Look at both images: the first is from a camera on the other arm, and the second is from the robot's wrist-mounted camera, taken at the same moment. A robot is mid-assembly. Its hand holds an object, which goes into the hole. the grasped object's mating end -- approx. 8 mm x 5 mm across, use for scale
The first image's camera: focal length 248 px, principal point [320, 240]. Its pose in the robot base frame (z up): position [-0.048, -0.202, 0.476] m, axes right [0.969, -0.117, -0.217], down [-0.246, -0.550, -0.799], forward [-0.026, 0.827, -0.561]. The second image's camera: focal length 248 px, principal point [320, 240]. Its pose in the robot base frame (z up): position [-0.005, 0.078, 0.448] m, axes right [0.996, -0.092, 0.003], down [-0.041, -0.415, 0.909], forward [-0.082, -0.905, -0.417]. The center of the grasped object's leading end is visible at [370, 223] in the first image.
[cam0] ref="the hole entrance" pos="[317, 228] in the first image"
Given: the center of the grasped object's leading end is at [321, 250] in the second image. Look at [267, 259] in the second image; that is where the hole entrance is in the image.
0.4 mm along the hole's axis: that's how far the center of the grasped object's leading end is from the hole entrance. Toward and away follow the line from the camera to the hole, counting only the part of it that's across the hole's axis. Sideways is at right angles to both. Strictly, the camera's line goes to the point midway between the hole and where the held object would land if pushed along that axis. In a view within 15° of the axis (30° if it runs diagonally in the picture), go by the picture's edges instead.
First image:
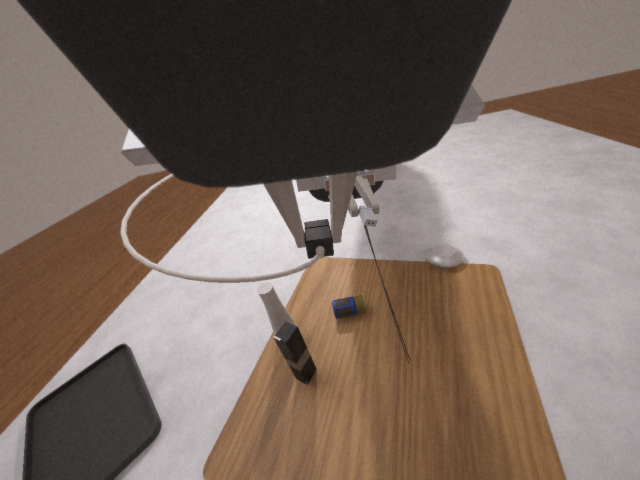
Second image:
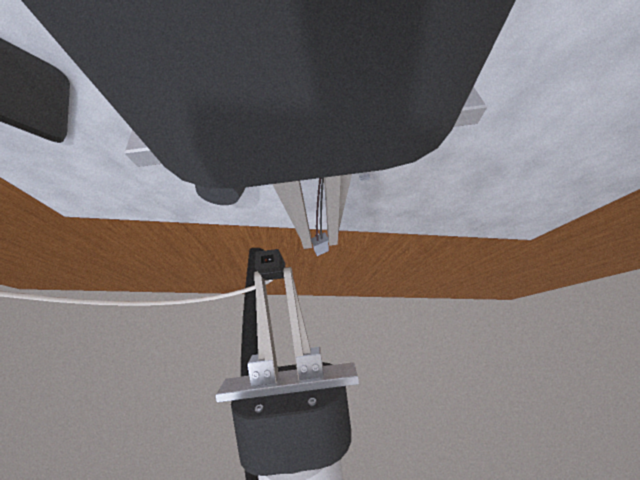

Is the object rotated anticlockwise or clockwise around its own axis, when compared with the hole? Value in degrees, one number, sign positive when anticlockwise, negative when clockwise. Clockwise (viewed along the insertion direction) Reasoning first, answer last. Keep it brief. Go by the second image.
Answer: Across its tip, its midline runs from [315, 252] to [327, 247]
Matched to the hole, that would run from [315, 251] to [327, 249]
So it's rolled about 18° anticlockwise
So: 18
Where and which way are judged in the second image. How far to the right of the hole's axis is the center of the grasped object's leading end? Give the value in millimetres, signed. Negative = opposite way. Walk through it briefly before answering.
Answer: Tip at [321, 250], hole at [267, 259]
Gap along the axis ≈ 0.4 mm
Pushed straight in, it lands at [321, 250]
Its miss has a component of 53.7 px to the right
Scale that way ≈ 1.58 px/mm
Offset = 53.7 / 1.58 = 34.0 mm
So: 34.0
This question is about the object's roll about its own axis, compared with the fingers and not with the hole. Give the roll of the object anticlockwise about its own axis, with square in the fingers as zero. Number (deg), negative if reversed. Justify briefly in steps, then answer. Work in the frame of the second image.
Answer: Across its tip, its midline runs from [315, 252] to [327, 247]
Square in the fingers, that would run from [315, 251] to [327, 249]
So it's rolled about 18° anticlockwise
So: 18
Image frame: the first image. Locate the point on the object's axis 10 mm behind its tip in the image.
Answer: [367, 215]
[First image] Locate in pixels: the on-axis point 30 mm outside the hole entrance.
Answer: [314, 209]
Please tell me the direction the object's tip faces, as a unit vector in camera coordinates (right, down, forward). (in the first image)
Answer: [0.09, 0.56, -0.82]
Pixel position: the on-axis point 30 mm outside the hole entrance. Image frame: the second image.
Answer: [253, 237]
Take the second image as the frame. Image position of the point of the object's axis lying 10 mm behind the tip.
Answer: [320, 244]
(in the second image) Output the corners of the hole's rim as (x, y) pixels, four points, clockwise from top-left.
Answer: [260, 256], [273, 254], [273, 262], [260, 263]
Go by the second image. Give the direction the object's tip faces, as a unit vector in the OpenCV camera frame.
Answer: [0.06, 0.41, 0.91]
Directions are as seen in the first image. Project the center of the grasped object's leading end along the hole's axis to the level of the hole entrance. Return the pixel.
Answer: [371, 223]
